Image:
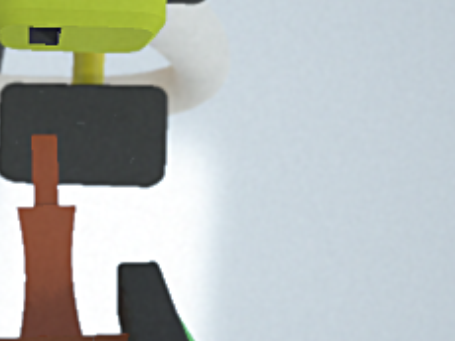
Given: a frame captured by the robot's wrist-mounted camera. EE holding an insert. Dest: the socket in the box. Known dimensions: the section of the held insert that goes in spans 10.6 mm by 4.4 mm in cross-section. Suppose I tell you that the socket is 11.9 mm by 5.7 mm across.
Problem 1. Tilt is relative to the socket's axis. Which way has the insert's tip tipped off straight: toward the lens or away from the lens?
Away from the lens, by 11°.
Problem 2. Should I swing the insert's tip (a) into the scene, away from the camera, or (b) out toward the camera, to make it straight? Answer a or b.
b
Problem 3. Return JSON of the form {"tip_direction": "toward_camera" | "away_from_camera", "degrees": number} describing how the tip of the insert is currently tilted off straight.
{"tip_direction": "away_from_camera", "degrees": 11}
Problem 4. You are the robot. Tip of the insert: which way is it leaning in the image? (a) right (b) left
b
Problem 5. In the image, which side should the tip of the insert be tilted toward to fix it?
Right
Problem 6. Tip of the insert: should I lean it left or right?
Right.
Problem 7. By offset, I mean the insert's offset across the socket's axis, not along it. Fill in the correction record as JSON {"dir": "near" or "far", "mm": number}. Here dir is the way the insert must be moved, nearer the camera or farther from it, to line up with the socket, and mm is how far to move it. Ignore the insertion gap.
{"dir": "near", "mm": 3.2}
